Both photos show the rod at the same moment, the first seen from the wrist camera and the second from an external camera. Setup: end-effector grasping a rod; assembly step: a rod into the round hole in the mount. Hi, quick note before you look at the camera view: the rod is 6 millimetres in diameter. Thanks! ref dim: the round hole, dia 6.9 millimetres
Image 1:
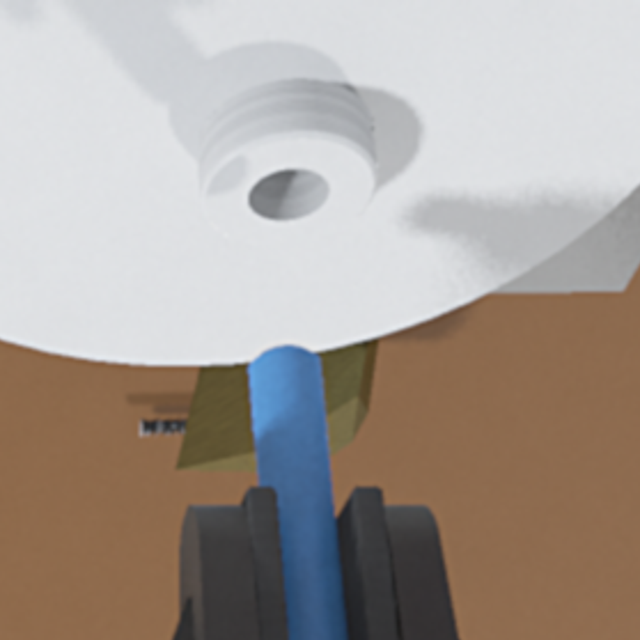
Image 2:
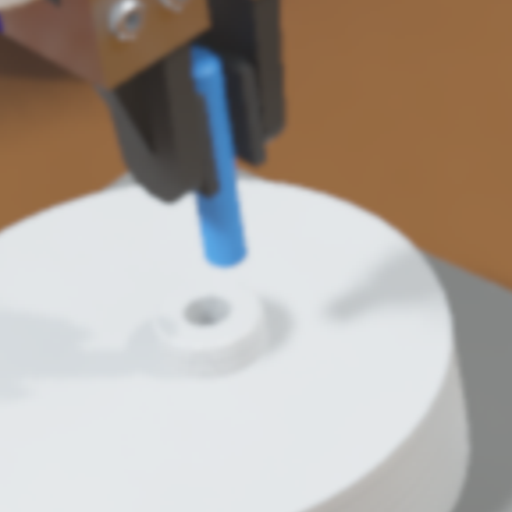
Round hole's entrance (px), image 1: (288, 195)
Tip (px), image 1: (283, 358)
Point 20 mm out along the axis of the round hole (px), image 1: (304, 398)
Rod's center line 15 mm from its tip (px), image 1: (298, 517)
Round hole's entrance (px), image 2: (207, 311)
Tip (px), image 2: (226, 258)
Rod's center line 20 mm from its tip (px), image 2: (206, 134)
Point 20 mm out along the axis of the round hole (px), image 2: (179, 191)
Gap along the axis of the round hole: 12 mm
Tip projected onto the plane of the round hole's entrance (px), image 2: (242, 328)
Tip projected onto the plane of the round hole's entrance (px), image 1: (275, 244)
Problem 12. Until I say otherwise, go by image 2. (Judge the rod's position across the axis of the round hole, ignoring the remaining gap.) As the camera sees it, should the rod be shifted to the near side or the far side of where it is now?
the far side
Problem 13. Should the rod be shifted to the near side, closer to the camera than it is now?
No
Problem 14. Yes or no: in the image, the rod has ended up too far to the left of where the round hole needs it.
No
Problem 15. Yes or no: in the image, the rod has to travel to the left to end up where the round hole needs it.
Yes
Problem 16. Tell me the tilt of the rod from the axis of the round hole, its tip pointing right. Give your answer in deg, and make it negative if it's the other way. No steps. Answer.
-3
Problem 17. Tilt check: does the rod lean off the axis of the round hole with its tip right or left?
Left
